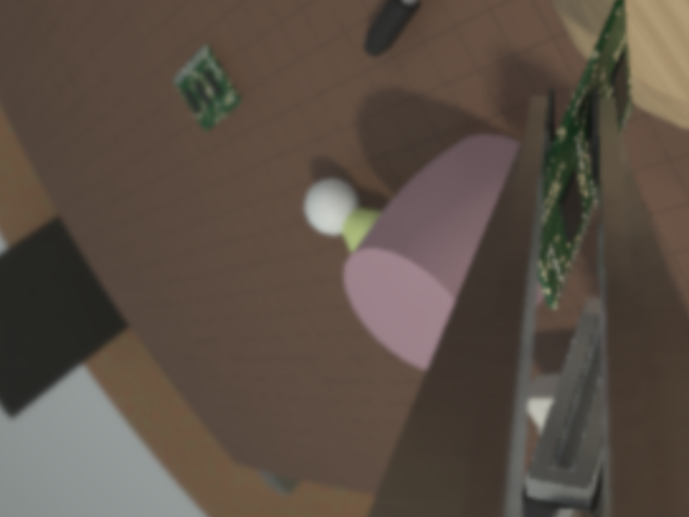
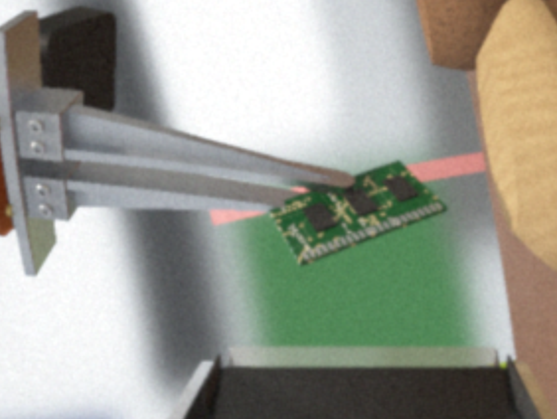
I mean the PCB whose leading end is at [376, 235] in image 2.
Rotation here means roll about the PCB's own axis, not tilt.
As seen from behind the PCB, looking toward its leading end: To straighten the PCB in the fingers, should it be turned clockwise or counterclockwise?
Counterclockwise
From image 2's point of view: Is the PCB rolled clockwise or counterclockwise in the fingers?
Counterclockwise
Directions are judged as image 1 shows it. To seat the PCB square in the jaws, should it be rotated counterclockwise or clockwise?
Counterclockwise
